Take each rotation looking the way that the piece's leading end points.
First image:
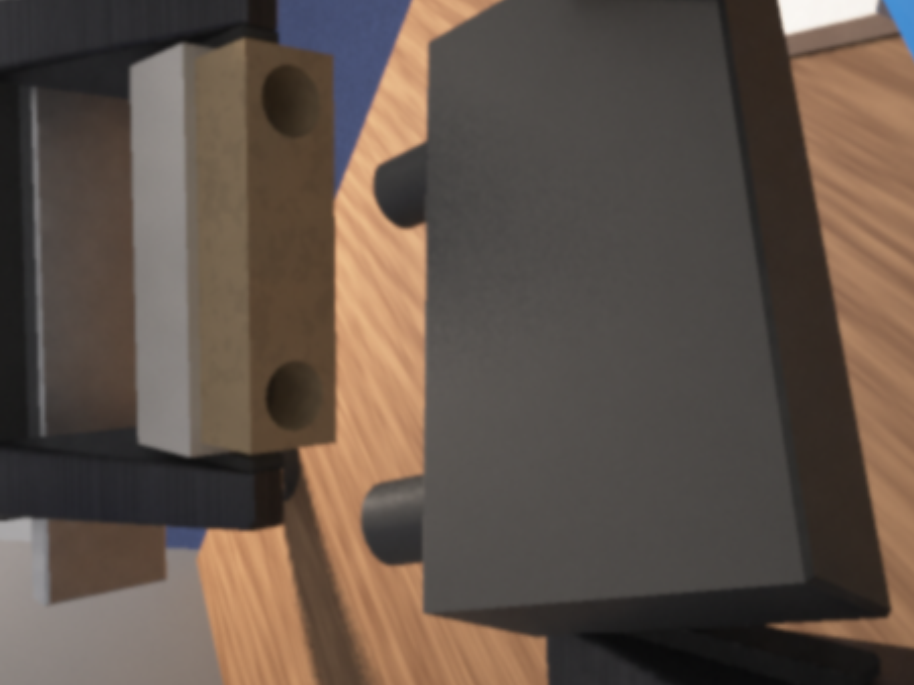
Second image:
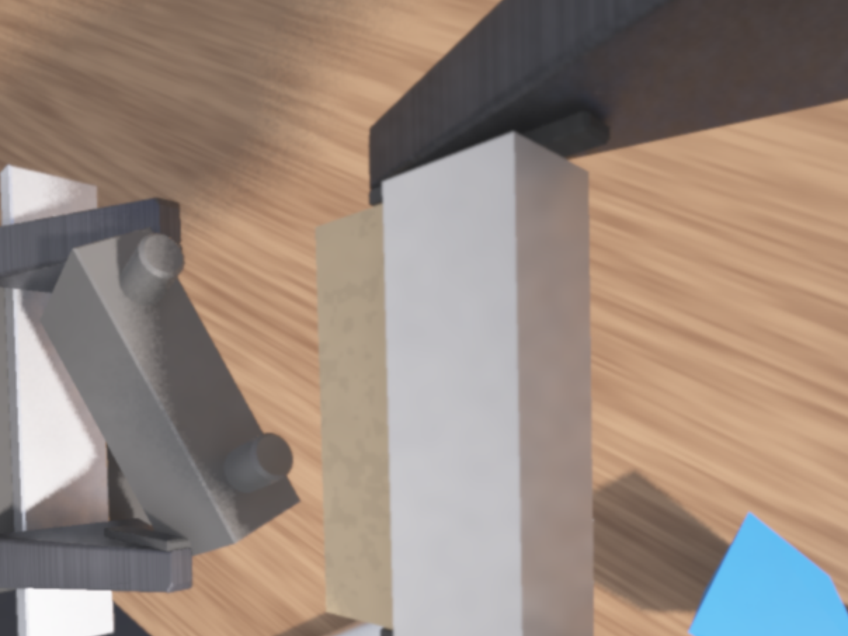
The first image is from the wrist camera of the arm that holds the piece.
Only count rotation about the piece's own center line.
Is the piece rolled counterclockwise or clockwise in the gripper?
clockwise
